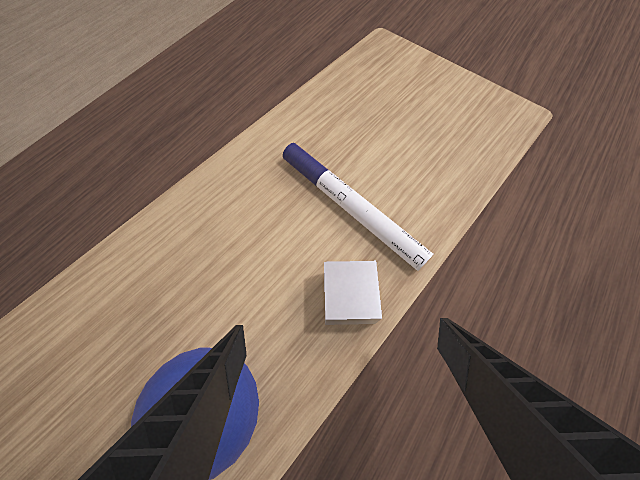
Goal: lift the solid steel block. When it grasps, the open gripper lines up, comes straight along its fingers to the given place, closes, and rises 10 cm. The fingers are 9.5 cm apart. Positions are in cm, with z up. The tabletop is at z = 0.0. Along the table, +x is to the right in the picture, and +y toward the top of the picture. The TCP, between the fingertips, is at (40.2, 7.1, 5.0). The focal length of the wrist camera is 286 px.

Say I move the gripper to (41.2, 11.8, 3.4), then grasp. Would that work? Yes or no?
No
